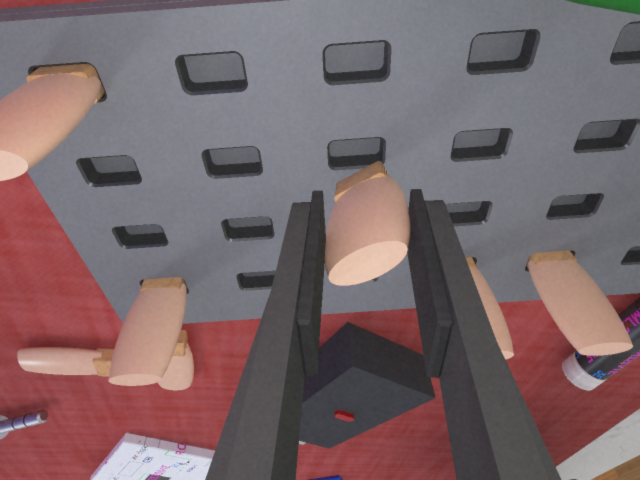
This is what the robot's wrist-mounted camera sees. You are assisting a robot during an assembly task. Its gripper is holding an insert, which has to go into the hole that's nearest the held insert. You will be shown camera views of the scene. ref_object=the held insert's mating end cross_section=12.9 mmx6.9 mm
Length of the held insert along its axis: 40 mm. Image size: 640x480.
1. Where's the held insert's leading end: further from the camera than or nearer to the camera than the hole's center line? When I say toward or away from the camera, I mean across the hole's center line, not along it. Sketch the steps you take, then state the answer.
Tip at [363, 182], hole at [356, 154]
Gap along the axis ≈ 6.5 mm
Pushed straight in, it lands at [360, 168]
Its miss has a component of 15.0 px further from the camera
Scale that way ≈ 3.29 px/mm
Offset = 15.0 / 3.29 = 4.6 mm
=> further

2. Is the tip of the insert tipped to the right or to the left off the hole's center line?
right

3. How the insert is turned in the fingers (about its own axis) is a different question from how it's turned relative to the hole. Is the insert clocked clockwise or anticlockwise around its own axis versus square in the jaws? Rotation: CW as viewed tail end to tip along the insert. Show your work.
Across its tip, its midline runs from [342, 193] to [385, 171]
Square in the fingers, that would run from [339, 182] to [388, 182]
So it's rolled about 28° anticlockwise
=> anticlockwise

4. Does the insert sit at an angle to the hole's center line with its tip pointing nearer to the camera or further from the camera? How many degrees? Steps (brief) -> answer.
If it were straight, the insert would be seen about 35° from end-on
It's seen about 20° from end-on
Its tail end leans 35 - 20 = 15° nearer to the camera, so its tip points further from the camera
=> further, 15°

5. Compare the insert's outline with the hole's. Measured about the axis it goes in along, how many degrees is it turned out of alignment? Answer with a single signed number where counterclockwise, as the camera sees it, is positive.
+28 degrees

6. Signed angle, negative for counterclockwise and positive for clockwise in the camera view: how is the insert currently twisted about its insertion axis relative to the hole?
-28°

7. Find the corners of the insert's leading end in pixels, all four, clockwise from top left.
[336, 182], [379, 159], [391, 182], [348, 203]

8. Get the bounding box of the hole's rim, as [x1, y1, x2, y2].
[329, 138, 384, 168]

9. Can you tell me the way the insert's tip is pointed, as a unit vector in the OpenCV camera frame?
[0.08, -0.46, 0.88]

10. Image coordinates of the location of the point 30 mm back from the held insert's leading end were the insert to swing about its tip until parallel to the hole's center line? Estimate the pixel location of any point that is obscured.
[381, 268]
